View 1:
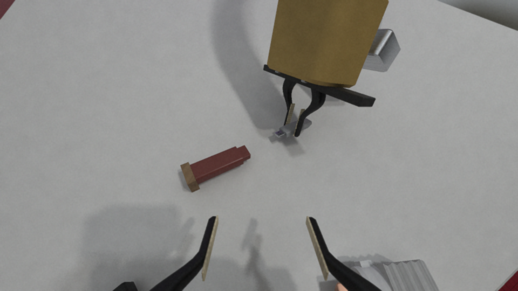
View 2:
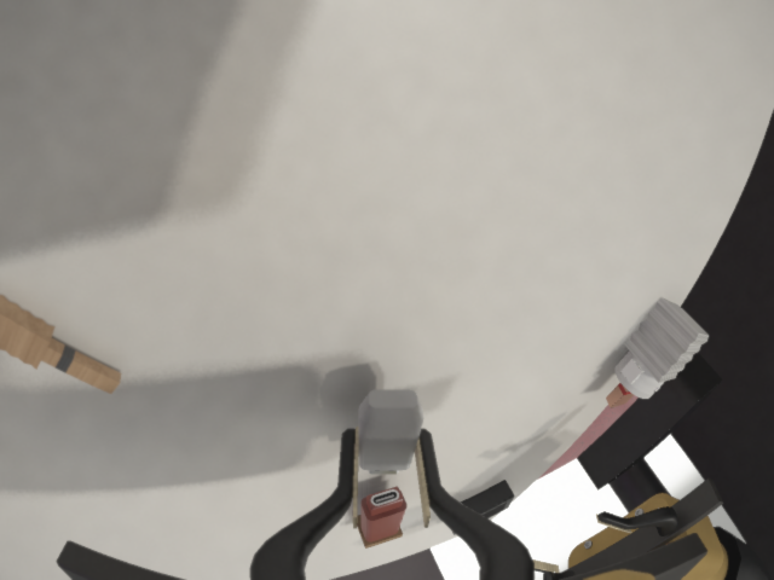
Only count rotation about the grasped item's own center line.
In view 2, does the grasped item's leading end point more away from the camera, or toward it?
Away
